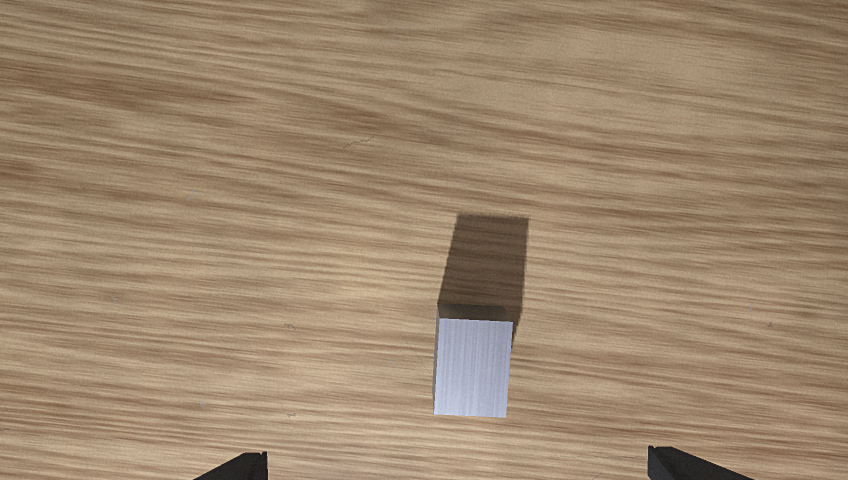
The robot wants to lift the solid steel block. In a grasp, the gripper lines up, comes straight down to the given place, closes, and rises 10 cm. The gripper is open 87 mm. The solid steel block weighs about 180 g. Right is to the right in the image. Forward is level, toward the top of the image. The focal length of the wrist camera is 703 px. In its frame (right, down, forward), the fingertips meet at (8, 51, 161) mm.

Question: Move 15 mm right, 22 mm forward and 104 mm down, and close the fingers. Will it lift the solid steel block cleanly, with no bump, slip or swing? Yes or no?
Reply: No

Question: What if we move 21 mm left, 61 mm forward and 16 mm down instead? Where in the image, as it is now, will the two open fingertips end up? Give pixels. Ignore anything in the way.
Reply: (185, 192) and (548, 189)

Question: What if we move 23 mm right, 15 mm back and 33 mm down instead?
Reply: (377, 463) and (688, 458)
